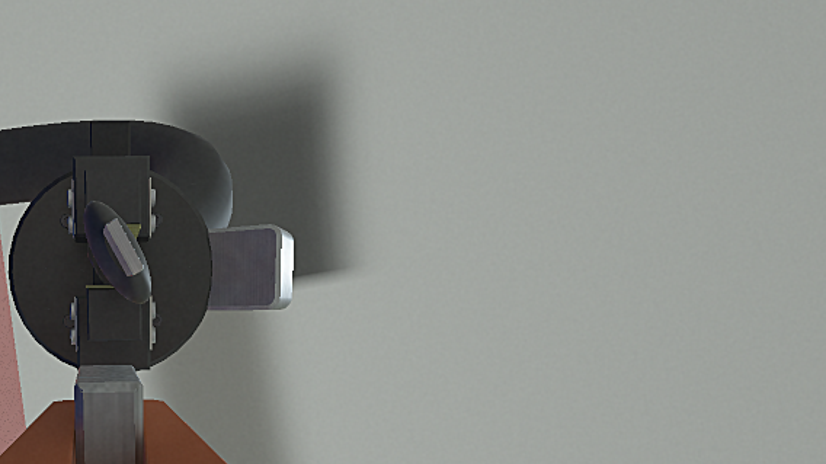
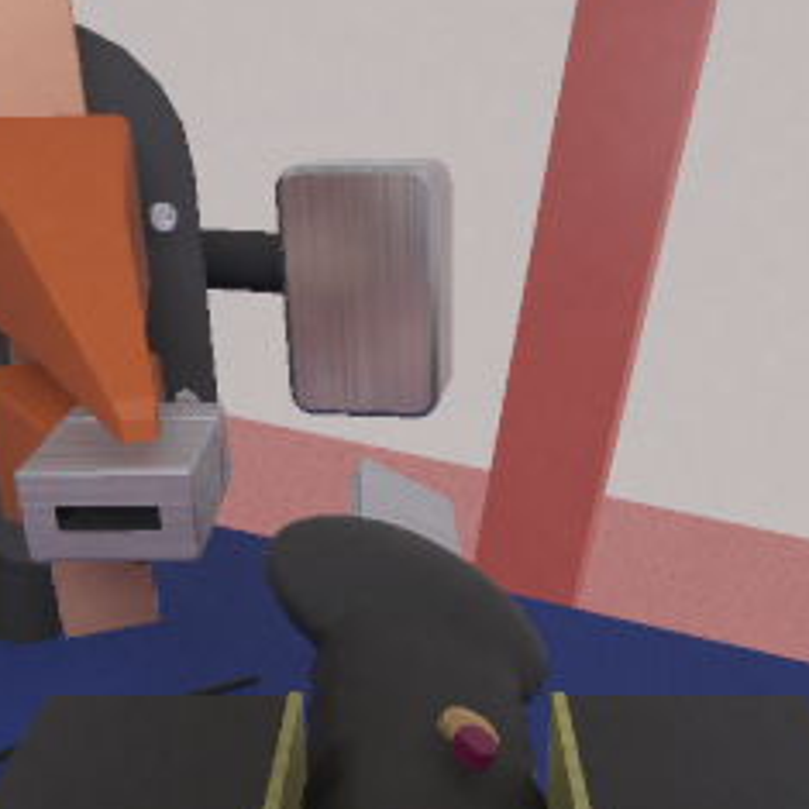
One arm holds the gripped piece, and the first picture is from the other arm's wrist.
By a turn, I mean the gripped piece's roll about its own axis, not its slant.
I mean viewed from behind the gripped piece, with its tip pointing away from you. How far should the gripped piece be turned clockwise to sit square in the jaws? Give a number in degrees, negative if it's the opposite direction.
-29
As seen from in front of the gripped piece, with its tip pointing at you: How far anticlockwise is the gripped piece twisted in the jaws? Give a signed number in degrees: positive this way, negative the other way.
29
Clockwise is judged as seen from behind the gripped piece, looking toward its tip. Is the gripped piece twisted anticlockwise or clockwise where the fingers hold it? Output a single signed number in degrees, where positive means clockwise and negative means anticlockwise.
29
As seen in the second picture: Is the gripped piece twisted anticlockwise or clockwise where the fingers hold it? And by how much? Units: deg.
Clockwise, 29°
